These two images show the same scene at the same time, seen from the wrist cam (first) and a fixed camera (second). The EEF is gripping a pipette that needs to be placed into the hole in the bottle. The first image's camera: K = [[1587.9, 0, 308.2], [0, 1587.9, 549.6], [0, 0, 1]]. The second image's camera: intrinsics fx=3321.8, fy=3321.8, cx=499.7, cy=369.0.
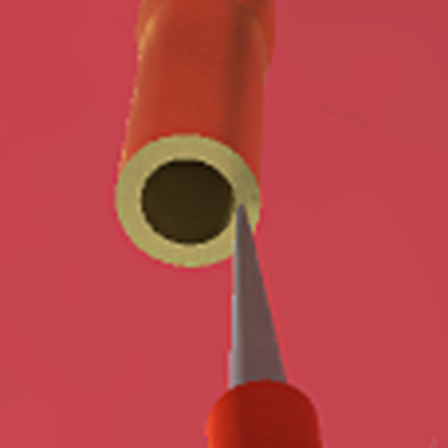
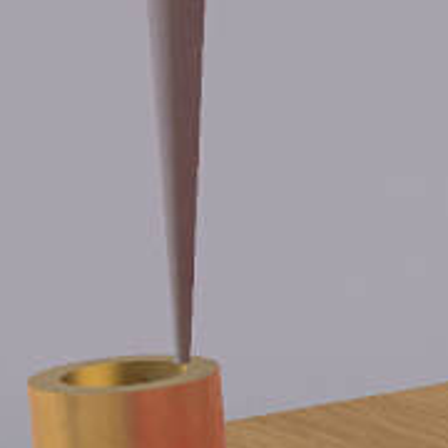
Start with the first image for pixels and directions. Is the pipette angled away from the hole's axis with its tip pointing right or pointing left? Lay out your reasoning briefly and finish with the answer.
Tip at [241, 210]
50 mm back along its center line: [261, 415]
If it were straight, that would be at [230, 417]
The difference has a component of 30.6 px right
At about 8.73 px/mm, that's 30.6 / 8.73 = 3.5 mm
Its back end leans asin(3.5 / 50) = 4° that way, so its tip points left
=> left
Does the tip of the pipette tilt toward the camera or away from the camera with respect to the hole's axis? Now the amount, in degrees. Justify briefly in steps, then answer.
Tip at [241, 210]
50 mm back along its center line: [261, 415]
If it were straight, that would be at [230, 417]
The difference has a component of 3.5 px toward the camera
At about 7.18 px/mm, that's 3.5 / 7.18 = 0.5 mm
Its back end leans asin(0.5 / 50) = 1° that way, so its tip points away from the camera
=> away, 1°
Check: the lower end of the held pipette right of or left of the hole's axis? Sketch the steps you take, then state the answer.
Tip at [241, 210], hole at [188, 202]
Gap along the axis ≈ 1.4 mm
Pushed straight in, it lands at [241, 205]
Its miss has a component of 53.6 px right
Scale that way ≈ 7.19 px/mm
Offset = 53.6 / 7.19 = 7.5 mm
=> right
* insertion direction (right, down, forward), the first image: [-0.01, -0.64, 0.77]
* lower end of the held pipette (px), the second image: [182, 362]
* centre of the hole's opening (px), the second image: [123, 373]
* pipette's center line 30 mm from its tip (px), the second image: [176, 74]
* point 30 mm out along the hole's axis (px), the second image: [97, 88]
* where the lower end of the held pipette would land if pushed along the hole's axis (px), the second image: [184, 375]
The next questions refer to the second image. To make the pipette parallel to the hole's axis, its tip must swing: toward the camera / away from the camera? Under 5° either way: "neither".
neither
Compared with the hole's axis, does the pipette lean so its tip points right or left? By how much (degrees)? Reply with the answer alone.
left, 4°
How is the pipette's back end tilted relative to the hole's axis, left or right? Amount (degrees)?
right, 4°
